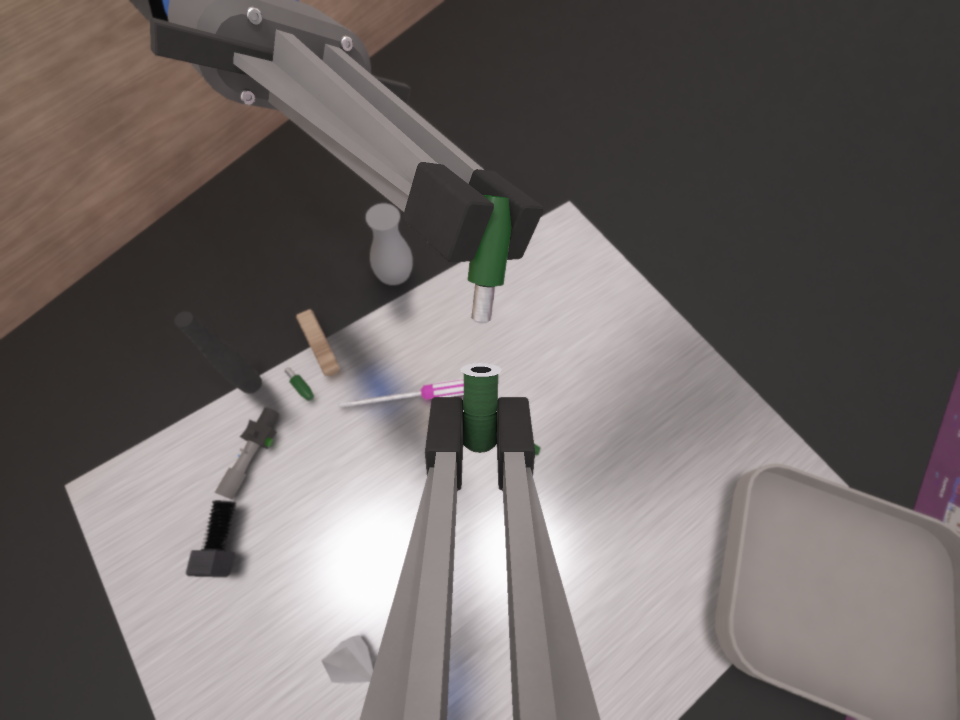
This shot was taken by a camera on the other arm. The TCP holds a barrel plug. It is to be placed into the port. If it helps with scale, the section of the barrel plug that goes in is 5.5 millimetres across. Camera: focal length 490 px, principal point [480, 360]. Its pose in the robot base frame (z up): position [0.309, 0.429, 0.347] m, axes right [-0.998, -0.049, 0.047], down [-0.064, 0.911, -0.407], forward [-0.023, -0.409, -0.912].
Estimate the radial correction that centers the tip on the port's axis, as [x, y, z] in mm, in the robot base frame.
[-0.3, 0.4, 0.5]
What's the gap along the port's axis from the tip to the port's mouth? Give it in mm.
14 mm
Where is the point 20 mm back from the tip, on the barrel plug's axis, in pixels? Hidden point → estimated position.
[489, 247]
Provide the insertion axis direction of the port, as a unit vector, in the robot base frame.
[-0.05, 0.74, -0.67]
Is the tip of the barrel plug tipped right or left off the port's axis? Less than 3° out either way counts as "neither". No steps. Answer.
Left
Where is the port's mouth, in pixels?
[481, 369]
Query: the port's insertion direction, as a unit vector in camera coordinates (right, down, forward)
[-0.02, 0.95, 0.31]
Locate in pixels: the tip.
[480, 321]
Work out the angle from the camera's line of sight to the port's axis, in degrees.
71
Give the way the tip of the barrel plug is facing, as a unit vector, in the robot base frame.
[0.05, 0.71, -0.71]
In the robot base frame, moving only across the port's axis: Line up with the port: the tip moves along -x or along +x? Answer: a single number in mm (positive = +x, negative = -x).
0
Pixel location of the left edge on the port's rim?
[470, 369]
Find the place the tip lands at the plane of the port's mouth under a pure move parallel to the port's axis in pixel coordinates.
[480, 368]
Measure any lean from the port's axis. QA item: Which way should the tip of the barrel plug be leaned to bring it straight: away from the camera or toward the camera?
The tip should be leaned 3° toward the camera.
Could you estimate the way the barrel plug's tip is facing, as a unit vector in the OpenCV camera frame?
[-0.11, 0.93, 0.35]
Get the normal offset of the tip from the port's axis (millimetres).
1
